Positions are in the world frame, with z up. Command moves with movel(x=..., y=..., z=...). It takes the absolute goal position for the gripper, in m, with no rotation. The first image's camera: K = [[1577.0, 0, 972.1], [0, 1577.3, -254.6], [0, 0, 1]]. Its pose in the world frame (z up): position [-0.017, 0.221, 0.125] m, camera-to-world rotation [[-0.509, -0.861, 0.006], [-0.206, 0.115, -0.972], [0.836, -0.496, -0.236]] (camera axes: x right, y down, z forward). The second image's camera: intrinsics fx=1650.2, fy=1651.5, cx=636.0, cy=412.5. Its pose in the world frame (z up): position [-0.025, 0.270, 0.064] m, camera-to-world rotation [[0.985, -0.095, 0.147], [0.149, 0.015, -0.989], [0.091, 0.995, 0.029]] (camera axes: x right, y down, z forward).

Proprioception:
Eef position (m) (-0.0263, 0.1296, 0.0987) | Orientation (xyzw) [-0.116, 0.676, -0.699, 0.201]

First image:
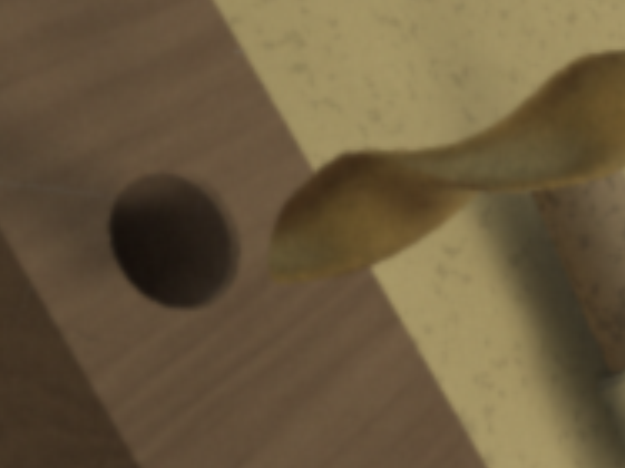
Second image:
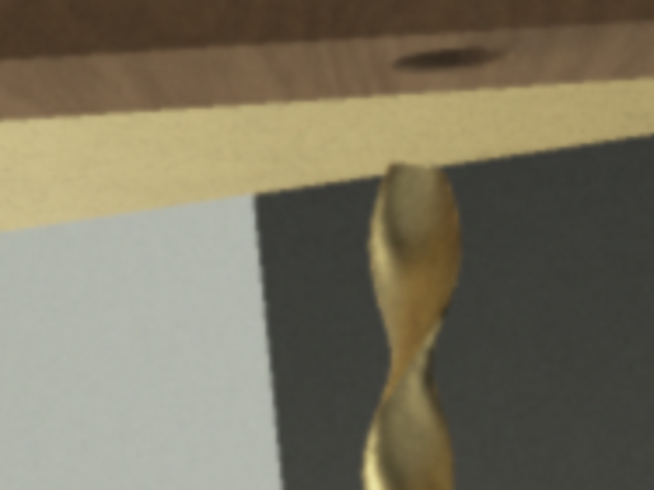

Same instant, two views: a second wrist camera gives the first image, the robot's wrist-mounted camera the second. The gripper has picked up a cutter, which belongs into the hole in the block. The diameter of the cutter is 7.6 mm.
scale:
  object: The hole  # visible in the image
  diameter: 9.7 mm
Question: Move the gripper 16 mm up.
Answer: movel(x=-0.0263, y=0.1296, z=0.1147)
